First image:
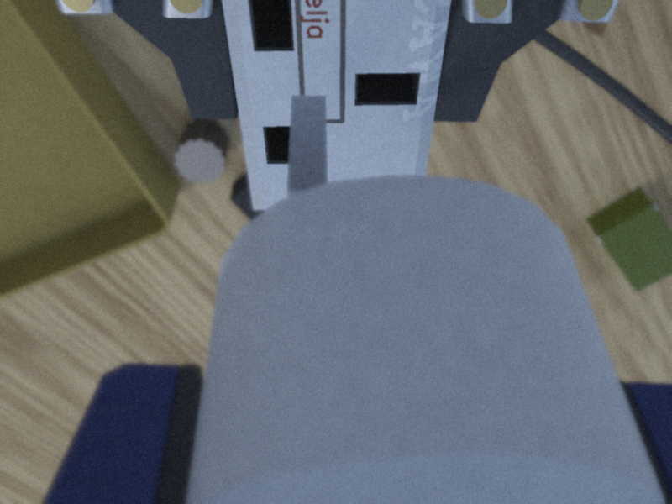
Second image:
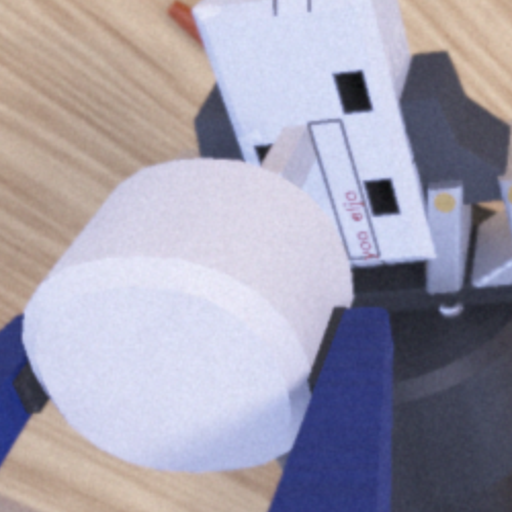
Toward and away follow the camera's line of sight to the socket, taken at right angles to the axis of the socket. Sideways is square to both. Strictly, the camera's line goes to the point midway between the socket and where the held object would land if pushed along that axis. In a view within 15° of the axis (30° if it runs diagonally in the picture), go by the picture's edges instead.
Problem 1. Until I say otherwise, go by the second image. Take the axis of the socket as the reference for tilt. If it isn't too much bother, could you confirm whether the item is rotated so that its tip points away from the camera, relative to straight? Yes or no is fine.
No
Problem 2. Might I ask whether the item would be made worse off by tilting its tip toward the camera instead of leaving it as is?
Yes
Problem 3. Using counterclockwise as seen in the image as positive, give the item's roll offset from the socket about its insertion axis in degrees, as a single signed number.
-2
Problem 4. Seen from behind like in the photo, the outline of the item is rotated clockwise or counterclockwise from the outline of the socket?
clockwise
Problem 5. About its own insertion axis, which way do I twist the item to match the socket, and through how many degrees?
Counterclockwise, through 2 degrees.
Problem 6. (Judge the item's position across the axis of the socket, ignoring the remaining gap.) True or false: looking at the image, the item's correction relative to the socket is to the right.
True
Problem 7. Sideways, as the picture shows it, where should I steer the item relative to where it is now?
Further right
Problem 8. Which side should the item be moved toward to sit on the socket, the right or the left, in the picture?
right
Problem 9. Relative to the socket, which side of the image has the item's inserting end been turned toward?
Left
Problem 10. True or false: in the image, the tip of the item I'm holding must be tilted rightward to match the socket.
True
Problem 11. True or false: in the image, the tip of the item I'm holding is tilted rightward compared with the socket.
False
